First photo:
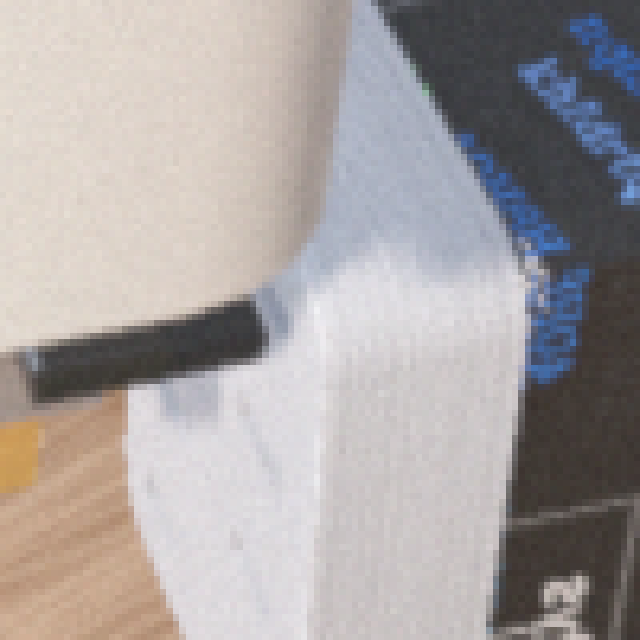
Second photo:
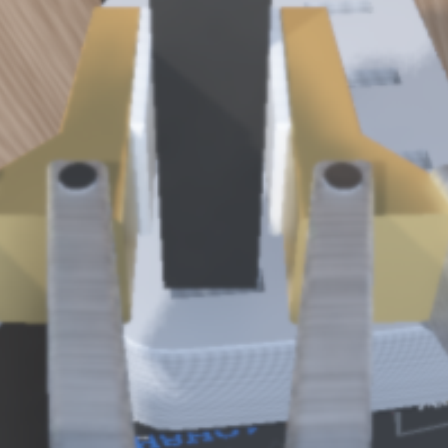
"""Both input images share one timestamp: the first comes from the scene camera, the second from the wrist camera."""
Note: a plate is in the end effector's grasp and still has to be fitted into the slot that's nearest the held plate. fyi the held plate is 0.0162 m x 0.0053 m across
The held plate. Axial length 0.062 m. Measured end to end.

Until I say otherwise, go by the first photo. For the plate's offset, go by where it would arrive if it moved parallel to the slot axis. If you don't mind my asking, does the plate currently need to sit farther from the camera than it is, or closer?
farther
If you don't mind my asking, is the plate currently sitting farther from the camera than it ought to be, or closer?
closer
